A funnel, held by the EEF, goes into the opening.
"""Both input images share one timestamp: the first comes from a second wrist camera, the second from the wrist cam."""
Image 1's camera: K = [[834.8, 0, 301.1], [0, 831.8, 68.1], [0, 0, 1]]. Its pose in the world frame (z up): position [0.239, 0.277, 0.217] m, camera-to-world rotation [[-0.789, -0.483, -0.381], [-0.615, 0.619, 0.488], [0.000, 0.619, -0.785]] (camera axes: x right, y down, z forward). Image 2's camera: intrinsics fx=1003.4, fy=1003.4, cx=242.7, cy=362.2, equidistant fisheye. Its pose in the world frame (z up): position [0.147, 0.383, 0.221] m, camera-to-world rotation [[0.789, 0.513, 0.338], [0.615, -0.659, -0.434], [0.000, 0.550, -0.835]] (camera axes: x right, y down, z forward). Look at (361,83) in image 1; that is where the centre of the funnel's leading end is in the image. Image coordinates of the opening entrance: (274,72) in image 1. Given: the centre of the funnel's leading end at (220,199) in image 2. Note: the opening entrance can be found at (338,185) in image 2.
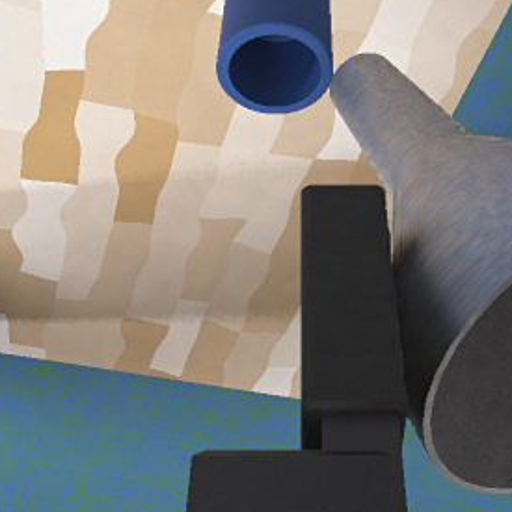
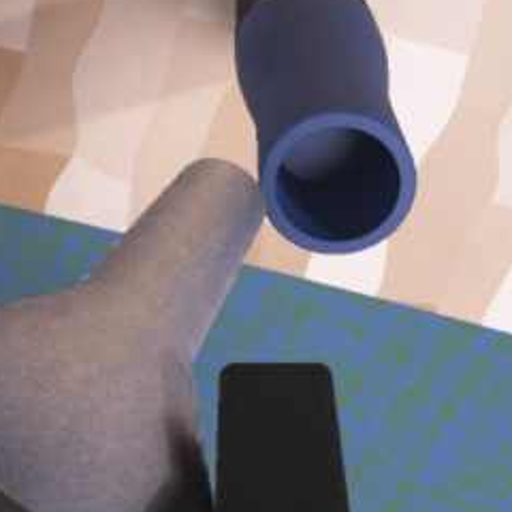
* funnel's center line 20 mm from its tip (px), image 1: (415,147)
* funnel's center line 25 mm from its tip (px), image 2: (136,322)
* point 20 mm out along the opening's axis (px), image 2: (353,258)
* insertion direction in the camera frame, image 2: [0.00, -0.55, 0.83]
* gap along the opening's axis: 3.7 mm
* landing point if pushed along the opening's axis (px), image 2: (221,188)
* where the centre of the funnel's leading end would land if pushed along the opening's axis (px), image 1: (360,70)
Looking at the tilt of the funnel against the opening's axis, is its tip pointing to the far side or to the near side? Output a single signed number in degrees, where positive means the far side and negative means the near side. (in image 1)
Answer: 8
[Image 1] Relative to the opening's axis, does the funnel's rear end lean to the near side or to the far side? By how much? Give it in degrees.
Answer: near side, 8 degrees
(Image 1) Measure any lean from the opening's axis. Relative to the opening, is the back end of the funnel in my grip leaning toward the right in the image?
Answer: Yes
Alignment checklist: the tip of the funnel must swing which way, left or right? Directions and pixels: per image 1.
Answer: right
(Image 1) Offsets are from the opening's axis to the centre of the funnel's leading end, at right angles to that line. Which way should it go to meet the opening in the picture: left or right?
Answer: Left
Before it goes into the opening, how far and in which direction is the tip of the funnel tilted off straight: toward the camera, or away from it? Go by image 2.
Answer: 7° toward the camera
